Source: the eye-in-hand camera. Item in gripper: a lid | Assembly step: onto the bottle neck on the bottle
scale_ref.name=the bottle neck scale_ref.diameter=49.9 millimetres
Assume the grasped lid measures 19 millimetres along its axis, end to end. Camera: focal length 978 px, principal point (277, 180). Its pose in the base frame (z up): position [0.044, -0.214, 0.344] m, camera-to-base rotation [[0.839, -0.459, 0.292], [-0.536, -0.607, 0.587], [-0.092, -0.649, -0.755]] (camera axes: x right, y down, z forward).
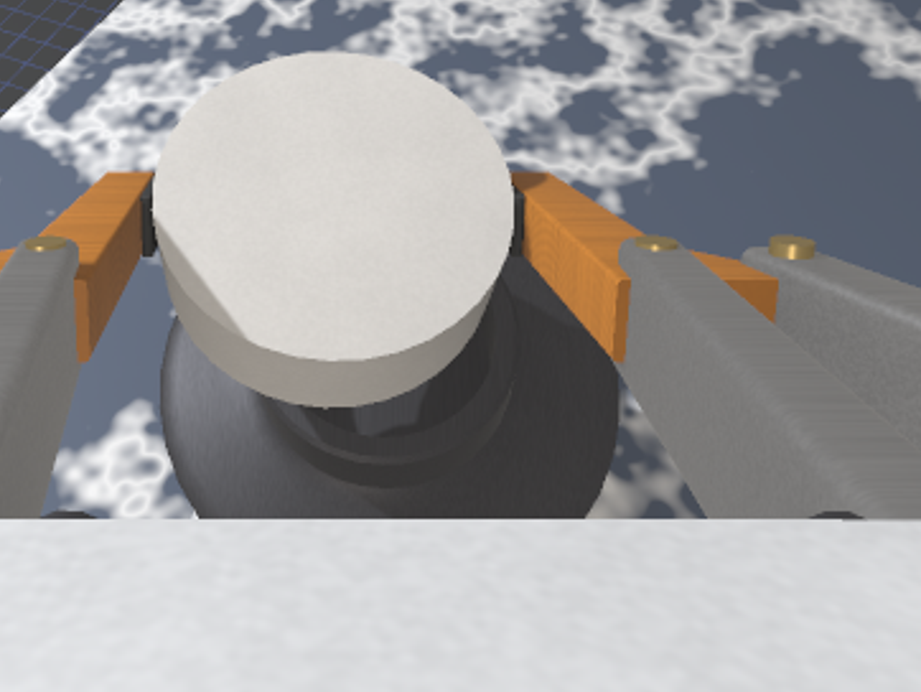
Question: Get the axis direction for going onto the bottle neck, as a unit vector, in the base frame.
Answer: [0.08, 0.11, -0.99]

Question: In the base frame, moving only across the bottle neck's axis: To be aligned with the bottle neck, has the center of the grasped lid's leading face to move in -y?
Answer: Yes

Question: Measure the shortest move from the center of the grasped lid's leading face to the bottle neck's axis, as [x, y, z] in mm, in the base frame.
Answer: [5.2, -7.8, -0.5]

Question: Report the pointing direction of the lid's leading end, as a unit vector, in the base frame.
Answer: [0.00, 0.17, -0.99]

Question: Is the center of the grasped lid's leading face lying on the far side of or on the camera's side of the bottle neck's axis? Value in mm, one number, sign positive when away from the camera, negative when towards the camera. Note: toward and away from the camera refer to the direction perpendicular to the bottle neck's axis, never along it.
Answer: +4

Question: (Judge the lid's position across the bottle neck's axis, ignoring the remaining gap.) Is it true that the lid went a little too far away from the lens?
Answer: Yes

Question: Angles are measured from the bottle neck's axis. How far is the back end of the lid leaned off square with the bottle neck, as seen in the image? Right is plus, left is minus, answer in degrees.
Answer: 5°

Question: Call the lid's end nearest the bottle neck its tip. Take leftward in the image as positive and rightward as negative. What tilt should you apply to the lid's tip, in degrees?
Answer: -5°
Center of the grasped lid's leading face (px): (327, 250)
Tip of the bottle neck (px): (382, 327)
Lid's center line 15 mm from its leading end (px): (331, 204)
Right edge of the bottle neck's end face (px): (514, 319)
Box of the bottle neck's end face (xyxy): [253, 216, 515, 456]
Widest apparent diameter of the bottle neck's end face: 262 px
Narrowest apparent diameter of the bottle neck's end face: 240 px
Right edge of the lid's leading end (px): (490, 247)
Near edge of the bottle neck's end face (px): (393, 456)
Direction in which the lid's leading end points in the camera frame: [0.01, 0.54, 0.84]
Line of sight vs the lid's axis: 29°
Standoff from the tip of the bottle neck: 23 mm
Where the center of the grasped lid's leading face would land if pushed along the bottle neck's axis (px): (334, 310)
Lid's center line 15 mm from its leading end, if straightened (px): (322, 204)
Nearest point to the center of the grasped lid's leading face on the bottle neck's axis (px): (381, 268)
